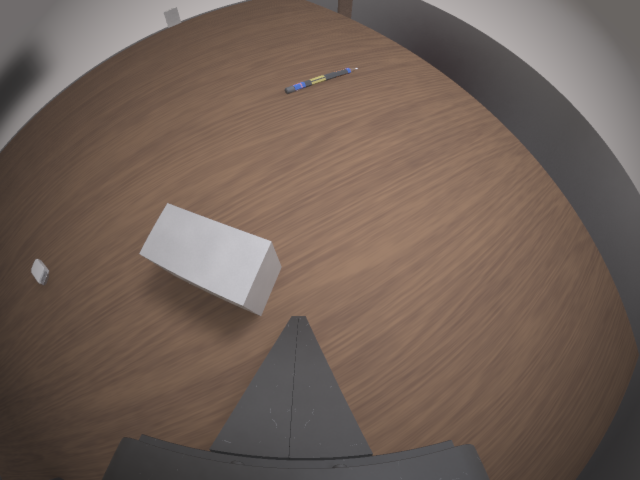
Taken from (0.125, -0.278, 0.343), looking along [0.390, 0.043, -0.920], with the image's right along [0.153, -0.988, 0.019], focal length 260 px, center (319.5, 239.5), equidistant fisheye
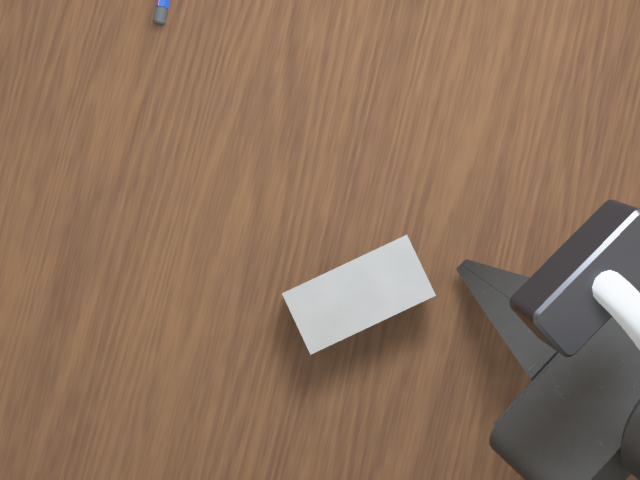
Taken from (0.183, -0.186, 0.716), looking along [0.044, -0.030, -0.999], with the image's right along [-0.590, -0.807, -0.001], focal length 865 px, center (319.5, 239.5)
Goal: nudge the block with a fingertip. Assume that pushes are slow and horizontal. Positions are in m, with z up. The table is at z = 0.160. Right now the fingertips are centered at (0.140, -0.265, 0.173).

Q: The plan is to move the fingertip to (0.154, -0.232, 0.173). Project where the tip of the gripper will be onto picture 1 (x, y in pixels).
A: (254, 290)

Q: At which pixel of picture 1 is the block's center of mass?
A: (212, 261)

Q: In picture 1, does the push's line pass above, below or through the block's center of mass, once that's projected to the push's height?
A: Through it

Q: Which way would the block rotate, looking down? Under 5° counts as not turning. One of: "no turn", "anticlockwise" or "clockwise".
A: no turn
